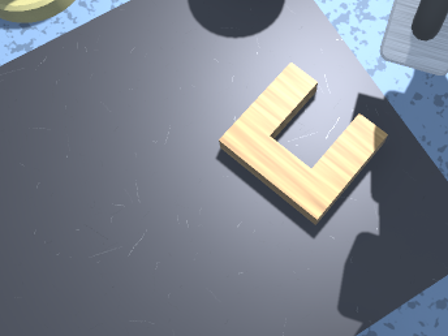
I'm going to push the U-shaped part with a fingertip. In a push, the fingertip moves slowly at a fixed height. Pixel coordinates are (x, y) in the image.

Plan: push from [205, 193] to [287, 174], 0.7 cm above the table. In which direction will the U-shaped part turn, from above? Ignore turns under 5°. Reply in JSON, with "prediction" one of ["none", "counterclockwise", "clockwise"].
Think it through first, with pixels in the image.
In the image, it goes mostly right.
The center of mass is at [298, 146].
The push's line passes below the center of mass.
Pushing right, below the center of mass, turns it counterclockwise.
Answer: {"prediction": "counterclockwise"}
